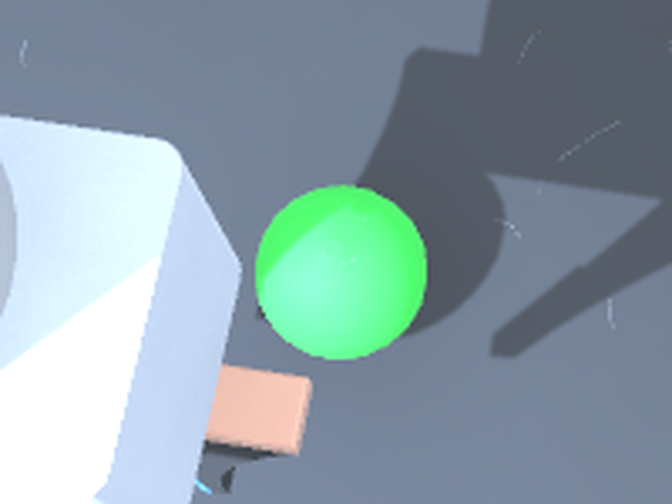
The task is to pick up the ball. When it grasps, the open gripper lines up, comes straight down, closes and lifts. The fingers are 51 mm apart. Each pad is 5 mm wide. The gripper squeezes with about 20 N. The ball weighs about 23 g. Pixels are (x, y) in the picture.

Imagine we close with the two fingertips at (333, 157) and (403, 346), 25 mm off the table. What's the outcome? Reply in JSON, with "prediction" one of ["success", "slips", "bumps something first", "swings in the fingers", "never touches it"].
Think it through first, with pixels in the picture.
Way in: clear.
The fingers overlap it by 16 mm from their tips.
Width at the pads: 38 mm
Once gripped, the pads press on it about 20° from head-on.
Weight: about 23 g
Center of mass: (341, 271), 8 mm horizontally from the middle of where it's gripped
The pads can hold that.
Answer: {"prediction": "success"}
